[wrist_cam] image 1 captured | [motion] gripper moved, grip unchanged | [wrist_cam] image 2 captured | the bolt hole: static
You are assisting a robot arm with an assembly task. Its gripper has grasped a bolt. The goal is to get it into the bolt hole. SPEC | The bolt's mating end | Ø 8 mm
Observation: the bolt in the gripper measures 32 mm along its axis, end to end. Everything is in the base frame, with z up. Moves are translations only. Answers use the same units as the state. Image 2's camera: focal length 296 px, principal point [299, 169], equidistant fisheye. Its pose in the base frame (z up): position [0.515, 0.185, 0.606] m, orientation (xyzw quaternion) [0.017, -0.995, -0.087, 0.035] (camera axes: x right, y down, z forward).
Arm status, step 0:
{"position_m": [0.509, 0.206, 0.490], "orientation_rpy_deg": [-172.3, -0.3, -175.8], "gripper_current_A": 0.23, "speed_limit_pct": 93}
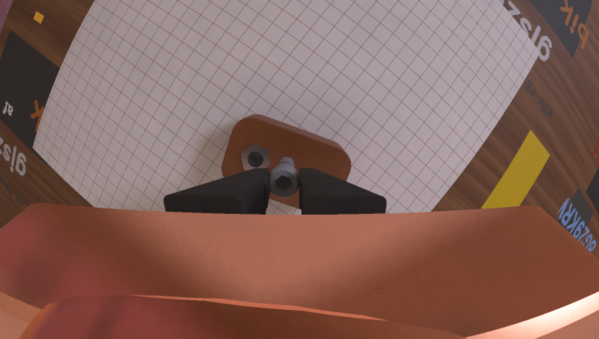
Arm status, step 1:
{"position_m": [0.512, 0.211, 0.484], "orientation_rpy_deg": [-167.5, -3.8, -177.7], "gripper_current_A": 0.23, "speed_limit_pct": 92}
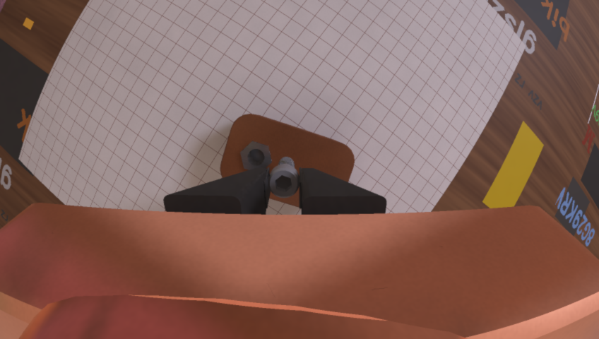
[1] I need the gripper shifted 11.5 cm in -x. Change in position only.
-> [-0.115, 0.000, 0.000]

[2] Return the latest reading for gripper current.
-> 0.23 A
